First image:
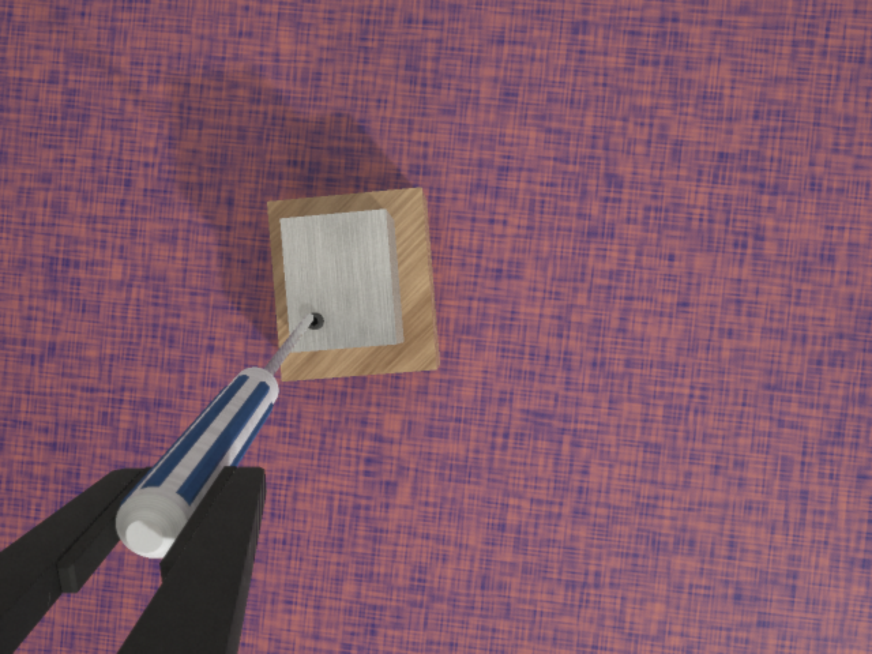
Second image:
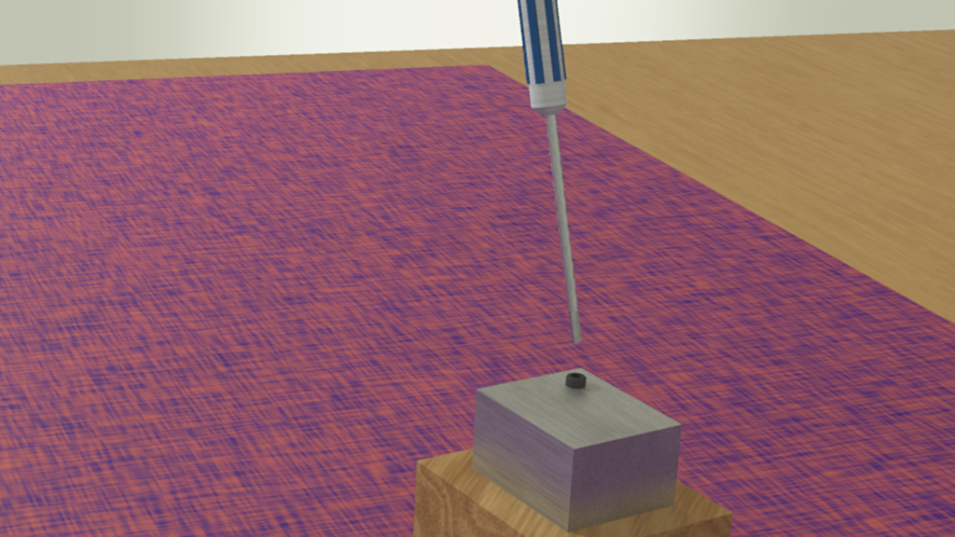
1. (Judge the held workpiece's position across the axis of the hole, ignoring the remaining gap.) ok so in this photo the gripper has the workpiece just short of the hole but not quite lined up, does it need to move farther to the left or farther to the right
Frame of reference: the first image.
farther to the left
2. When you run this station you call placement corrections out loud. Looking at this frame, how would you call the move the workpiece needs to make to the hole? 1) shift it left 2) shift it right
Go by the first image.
1
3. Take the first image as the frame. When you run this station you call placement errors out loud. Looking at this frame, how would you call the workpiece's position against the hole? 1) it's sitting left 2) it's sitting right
2
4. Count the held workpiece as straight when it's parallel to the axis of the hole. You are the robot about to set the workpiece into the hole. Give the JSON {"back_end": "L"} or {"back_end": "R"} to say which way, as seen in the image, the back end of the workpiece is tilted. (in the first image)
{"back_end": "R"}
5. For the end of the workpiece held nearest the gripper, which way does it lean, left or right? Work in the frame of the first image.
right
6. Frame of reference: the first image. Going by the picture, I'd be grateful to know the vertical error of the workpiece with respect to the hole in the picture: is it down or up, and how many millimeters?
Up, 1.4 mm
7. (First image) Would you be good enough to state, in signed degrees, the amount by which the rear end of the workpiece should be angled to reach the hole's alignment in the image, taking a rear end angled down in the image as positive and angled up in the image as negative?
-14°
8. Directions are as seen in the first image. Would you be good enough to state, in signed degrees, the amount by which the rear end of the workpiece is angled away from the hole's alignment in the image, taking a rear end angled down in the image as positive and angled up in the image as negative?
+14°
